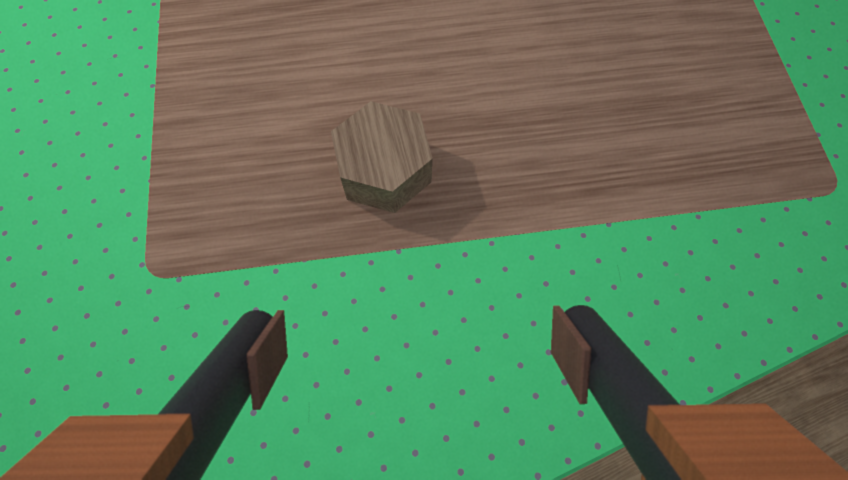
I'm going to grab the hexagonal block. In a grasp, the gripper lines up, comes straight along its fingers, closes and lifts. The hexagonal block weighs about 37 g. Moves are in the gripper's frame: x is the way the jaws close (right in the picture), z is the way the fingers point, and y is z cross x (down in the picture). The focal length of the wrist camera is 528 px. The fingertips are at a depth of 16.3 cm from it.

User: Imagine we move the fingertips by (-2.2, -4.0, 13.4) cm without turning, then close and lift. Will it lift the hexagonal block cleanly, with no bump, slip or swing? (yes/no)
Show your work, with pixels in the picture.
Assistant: Open fingertips: (299, 163) and (452, 161)
Their height above the table: 2.8 cm
Way in: clear.
The fingers overlap it by 0.5 cm from their tips.
They meet a corner or a slope.
That's too steep for friction to hold.
Answer: no
